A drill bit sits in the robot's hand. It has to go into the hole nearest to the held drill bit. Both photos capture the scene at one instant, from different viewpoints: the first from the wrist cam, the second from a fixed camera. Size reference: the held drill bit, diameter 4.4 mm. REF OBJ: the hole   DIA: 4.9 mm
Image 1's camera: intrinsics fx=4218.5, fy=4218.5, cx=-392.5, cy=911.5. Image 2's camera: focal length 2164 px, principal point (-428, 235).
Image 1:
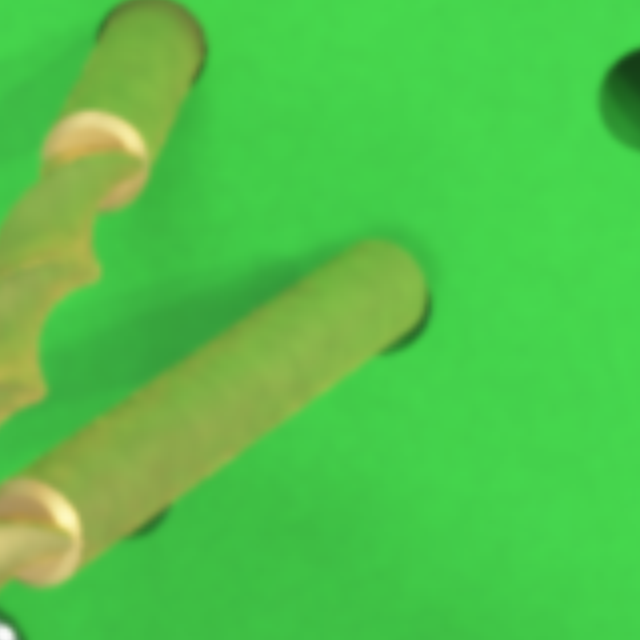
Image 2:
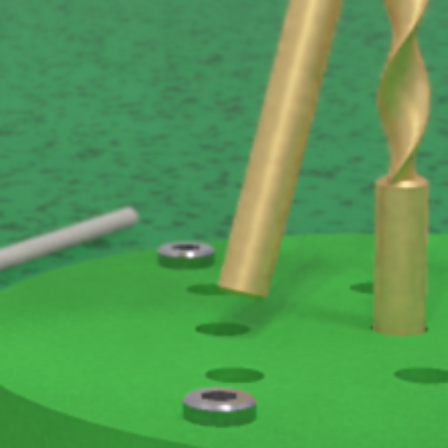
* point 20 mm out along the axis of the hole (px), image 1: (310, 503)
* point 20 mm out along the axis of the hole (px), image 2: (222, 113)
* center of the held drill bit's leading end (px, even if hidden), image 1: (383, 285)
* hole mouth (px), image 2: (222, 329)
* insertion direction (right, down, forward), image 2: [0.06, 0.98, 0.21]
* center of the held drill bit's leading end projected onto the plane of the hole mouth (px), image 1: (394, 251)
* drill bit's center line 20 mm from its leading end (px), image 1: (162, 440)
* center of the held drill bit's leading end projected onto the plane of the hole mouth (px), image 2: (241, 335)
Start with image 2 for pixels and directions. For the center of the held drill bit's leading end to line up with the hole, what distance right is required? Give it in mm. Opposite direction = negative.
-2
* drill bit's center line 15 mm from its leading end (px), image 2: (282, 133)
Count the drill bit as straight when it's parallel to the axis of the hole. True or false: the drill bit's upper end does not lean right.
false
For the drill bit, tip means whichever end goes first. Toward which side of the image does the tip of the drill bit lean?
Left
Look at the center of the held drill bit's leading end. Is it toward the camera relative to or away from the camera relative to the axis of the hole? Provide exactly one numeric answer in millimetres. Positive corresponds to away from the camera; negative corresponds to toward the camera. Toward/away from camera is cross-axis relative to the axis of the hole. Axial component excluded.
-2
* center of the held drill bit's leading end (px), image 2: (241, 295)
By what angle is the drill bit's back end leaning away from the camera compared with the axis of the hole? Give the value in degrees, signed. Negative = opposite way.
13
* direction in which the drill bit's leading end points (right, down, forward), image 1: [0.57, -0.41, 0.71]
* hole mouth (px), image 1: (376, 305)
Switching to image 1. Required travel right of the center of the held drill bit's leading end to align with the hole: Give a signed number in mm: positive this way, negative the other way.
0
